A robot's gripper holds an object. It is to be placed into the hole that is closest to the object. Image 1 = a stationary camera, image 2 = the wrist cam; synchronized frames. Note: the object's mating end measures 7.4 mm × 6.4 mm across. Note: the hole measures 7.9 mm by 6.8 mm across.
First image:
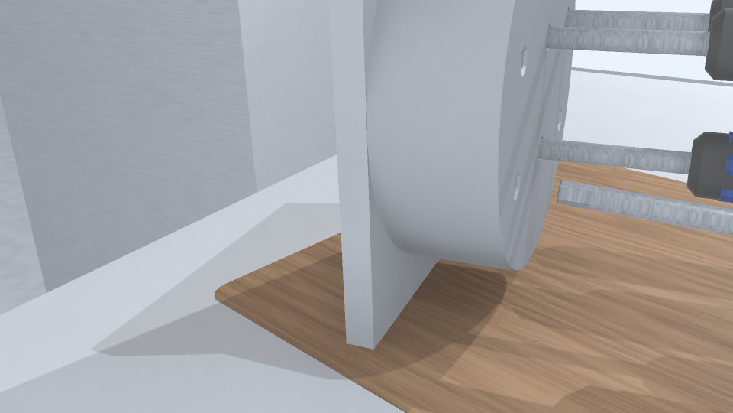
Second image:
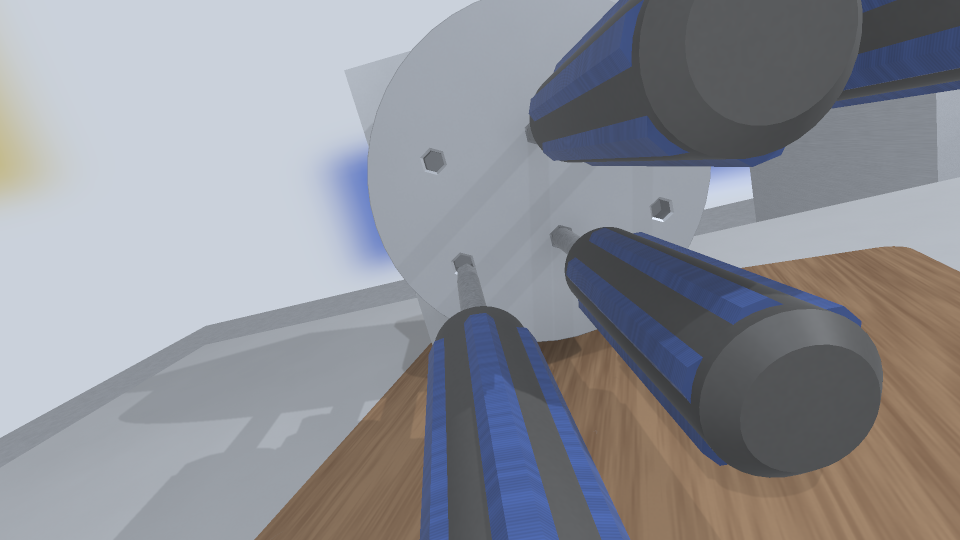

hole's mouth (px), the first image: [517, 186]
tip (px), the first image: [558, 191]
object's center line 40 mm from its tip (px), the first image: [699, 216]
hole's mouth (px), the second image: [463, 264]
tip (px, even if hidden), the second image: [466, 273]
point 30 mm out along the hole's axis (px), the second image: [464, 285]
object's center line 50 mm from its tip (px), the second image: [478, 331]
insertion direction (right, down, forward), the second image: [-0.04, -0.24, 0.97]
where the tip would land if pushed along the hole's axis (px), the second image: [465, 265]
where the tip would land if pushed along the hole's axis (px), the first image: [517, 186]

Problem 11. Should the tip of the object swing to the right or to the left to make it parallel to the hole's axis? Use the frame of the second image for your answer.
right

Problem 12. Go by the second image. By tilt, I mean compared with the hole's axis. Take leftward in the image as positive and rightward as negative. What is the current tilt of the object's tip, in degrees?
2°

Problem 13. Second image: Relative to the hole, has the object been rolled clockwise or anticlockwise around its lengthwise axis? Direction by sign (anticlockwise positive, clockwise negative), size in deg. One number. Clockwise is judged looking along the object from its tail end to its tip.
-15

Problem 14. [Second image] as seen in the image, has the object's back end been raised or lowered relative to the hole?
it's been lowered.

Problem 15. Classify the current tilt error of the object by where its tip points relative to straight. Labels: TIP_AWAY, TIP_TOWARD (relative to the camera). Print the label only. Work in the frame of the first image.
TIP_TOWARD

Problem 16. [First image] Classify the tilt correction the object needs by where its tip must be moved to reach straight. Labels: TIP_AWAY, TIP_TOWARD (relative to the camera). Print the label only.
TIP_AWAY
